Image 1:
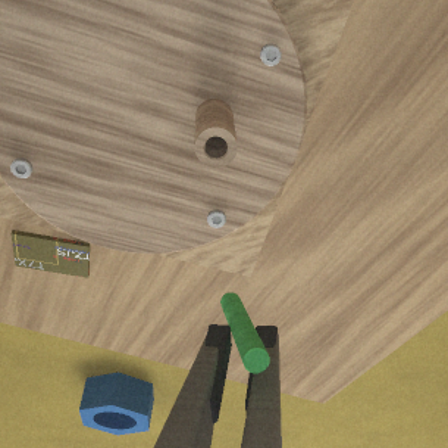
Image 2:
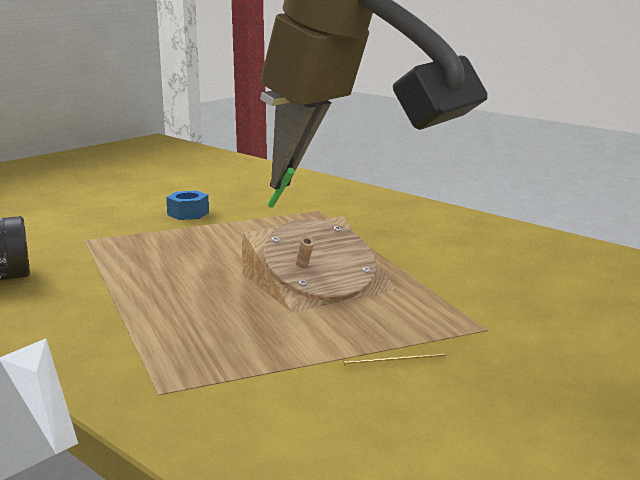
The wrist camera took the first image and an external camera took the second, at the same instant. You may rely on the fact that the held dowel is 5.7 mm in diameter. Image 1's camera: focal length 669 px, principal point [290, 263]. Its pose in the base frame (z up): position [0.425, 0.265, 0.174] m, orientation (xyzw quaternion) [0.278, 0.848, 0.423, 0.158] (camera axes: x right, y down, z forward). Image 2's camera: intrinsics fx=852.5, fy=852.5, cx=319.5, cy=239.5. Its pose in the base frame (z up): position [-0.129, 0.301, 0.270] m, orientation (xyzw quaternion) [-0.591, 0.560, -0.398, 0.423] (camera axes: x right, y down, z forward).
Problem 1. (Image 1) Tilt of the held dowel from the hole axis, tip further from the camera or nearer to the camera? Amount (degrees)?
Further, 19°

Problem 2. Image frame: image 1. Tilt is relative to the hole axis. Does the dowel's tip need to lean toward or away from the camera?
It needs to lean toward the camera.

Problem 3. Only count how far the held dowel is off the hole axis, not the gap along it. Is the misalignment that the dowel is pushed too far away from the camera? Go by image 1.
Yes

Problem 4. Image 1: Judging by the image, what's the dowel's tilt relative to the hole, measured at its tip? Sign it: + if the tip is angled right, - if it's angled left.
-5°

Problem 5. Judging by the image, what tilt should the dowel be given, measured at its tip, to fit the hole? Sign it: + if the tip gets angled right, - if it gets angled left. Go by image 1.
5°
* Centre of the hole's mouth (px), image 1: [216, 147]
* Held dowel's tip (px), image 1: [230, 301]
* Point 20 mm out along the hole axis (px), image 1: [217, 178]
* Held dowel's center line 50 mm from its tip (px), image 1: [255, 359]
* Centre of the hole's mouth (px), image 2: [307, 241]
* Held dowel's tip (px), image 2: [270, 204]
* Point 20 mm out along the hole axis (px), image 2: [312, 222]
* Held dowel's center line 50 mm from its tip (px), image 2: [290, 171]
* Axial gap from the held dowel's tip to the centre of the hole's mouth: 8.1 mm
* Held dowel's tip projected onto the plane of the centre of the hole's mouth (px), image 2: [269, 212]
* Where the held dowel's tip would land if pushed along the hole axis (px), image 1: [229, 286]

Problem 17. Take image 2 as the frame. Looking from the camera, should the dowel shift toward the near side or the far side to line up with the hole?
Near side

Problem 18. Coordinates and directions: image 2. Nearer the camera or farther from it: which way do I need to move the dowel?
Nearer the camera.
